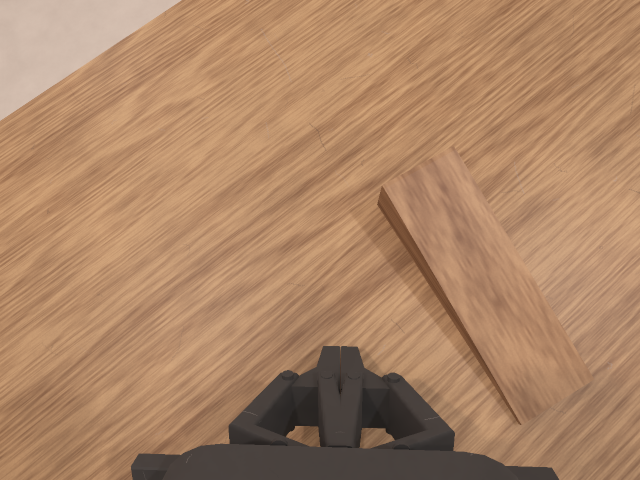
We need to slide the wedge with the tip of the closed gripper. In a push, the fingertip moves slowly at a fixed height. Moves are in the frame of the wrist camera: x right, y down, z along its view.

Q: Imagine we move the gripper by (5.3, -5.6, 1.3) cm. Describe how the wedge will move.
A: It slides, and turns clockwise by about 20° (seen from above).

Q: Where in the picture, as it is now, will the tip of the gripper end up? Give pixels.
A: (449, 240)
